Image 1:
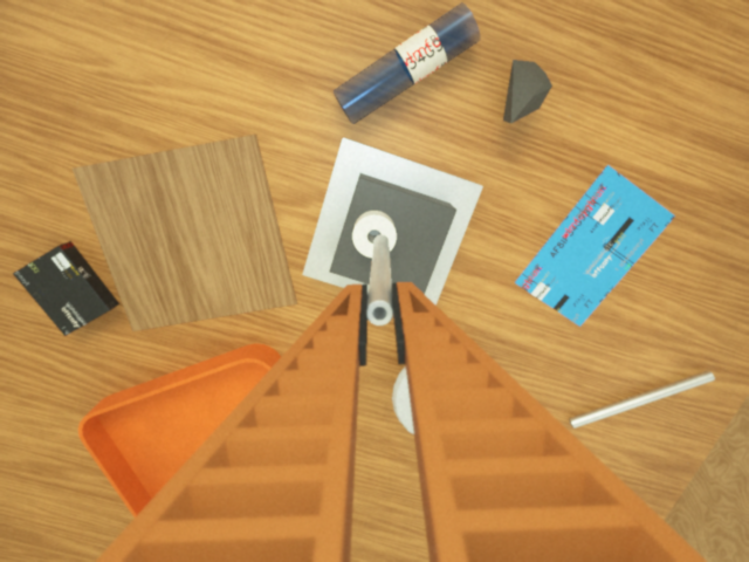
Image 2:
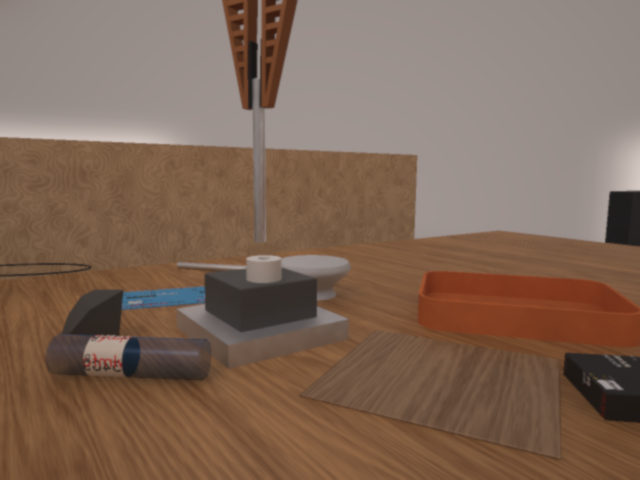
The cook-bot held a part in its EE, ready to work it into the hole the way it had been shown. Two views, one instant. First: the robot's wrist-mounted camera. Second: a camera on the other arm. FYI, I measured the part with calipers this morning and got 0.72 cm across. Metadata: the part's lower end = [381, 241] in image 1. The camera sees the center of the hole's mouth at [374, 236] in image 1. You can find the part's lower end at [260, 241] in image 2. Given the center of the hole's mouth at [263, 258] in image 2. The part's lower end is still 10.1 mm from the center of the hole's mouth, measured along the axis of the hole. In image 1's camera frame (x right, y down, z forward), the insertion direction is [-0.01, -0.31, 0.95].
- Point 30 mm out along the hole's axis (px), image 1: [374, 251]
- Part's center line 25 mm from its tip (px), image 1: [381, 253]
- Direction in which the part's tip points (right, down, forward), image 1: [0.02, -0.28, 0.96]
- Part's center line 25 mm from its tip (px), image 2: [259, 201]
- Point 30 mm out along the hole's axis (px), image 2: [263, 209]
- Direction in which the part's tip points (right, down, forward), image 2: [-0.01, 0.99, 0.17]
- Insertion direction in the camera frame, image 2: [-0.01, 0.99, 0.14]
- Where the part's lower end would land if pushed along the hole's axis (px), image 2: [260, 257]
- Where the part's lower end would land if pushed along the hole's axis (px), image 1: [381, 237]
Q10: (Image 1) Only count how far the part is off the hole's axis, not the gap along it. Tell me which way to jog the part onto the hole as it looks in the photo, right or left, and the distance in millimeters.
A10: Left, 3.3 millimeters
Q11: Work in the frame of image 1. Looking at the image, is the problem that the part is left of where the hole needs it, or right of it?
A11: It's right of it.
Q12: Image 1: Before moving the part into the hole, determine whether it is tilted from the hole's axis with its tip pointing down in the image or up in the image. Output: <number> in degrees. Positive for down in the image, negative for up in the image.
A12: +1
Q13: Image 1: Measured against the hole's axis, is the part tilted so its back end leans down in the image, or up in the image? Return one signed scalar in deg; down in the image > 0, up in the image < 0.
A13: -1
